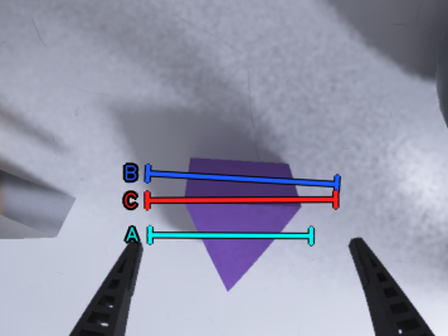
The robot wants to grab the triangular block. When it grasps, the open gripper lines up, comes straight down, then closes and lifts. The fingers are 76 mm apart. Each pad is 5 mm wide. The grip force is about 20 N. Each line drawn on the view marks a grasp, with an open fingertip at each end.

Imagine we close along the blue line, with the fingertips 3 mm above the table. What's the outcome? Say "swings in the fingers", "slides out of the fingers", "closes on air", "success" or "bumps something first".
success
